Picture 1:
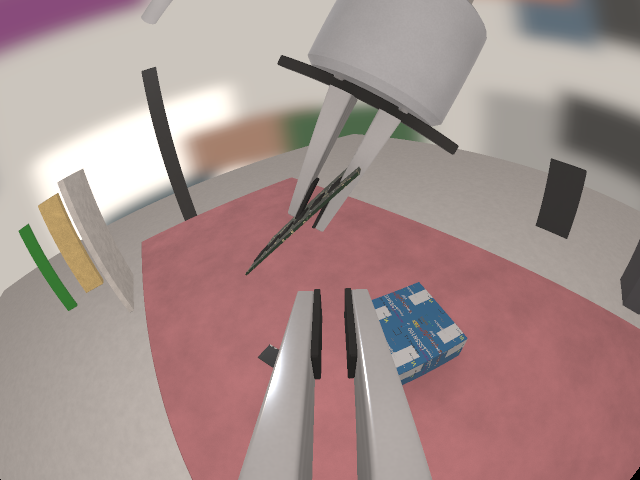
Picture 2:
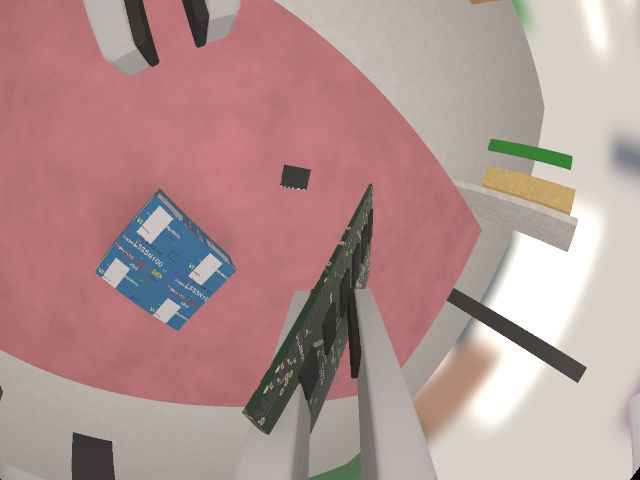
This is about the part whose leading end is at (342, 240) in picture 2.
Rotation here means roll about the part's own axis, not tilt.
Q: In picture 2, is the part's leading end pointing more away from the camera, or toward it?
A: toward
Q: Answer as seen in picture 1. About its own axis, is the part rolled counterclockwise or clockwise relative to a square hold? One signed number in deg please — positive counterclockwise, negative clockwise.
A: -18.8
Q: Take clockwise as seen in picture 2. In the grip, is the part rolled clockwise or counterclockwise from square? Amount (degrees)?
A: clockwise, 18.8°
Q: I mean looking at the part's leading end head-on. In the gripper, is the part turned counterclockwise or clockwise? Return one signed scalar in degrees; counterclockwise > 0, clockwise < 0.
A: -18.8
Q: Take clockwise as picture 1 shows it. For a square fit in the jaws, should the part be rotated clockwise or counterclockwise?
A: counterclockwise
